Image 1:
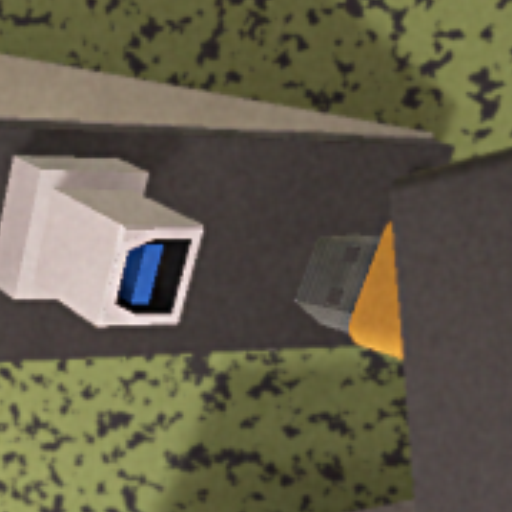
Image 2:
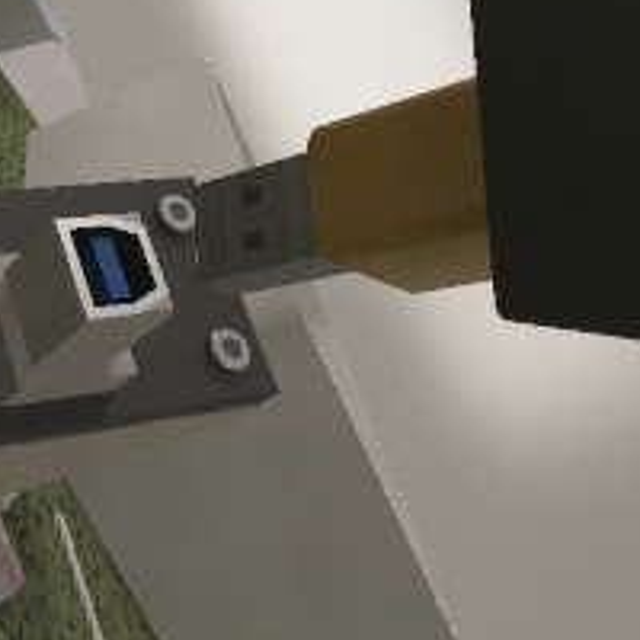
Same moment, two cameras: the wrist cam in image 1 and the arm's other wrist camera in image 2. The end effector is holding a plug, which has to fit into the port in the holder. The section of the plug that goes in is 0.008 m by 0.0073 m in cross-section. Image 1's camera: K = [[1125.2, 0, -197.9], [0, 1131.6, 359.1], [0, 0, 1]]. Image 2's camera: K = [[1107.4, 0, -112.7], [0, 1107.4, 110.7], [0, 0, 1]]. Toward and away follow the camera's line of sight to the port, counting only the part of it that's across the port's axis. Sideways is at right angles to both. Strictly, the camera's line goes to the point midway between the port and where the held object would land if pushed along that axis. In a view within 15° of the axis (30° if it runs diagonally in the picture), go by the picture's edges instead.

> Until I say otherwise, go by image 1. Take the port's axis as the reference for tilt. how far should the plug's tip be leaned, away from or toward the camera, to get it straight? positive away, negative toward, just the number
-20°
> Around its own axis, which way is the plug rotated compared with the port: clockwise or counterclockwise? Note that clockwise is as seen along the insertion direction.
clockwise
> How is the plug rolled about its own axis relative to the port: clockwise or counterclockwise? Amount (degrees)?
clockwise, 14 degrees
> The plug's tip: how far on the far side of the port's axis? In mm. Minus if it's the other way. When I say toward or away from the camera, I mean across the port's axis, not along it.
0.3
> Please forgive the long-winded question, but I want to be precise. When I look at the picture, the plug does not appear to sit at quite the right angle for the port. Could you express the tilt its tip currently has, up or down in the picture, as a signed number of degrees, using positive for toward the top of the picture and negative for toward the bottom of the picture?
-8°
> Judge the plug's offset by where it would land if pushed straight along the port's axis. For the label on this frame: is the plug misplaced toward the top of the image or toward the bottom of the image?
Top
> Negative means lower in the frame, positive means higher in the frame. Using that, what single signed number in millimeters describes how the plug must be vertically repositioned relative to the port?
-7.7 mm
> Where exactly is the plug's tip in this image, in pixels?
(342, 281)
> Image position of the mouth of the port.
(151, 277)
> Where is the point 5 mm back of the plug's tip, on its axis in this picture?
(377, 287)
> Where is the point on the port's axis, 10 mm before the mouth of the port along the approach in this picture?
(215, 314)
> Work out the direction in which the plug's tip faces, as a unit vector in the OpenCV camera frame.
[-0.10, -0.17, 0.98]
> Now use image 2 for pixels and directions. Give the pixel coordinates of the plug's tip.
(223, 245)
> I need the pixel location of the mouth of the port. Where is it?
(114, 264)
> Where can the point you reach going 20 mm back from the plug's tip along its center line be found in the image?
(469, 185)
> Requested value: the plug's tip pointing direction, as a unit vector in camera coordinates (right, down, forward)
[-0.58, 0.29, 0.76]
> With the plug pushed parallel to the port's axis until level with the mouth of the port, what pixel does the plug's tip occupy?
(110, 336)
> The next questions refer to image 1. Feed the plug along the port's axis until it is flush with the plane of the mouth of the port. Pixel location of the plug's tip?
(193, 210)
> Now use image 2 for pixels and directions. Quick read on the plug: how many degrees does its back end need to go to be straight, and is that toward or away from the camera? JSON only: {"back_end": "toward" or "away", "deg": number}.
{"back_end": "toward", "deg": 8}
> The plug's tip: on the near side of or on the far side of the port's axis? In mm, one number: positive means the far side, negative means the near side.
-6.1
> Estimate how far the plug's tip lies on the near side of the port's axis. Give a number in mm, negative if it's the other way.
6.1
